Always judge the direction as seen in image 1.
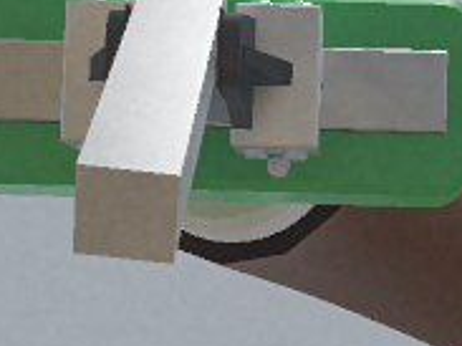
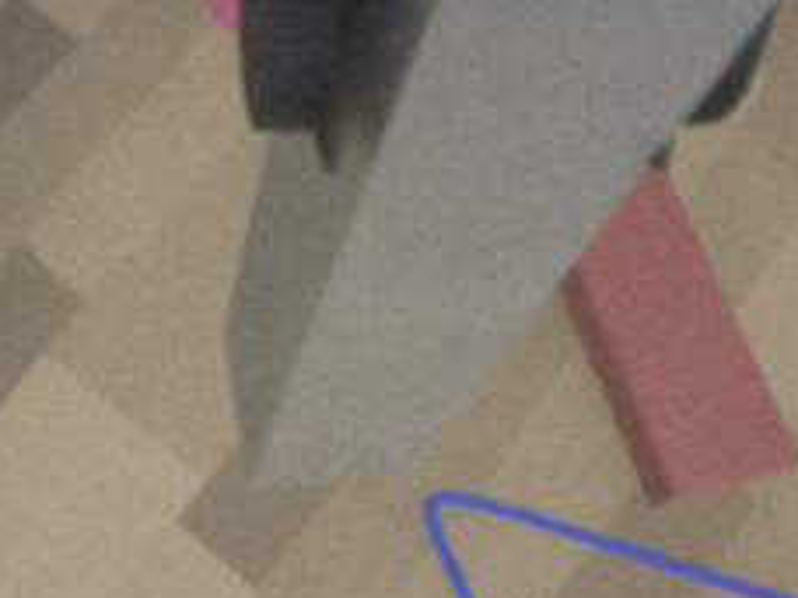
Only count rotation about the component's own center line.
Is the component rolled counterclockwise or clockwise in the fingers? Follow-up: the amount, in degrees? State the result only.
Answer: Clockwise, 5°

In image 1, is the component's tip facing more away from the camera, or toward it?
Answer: Toward
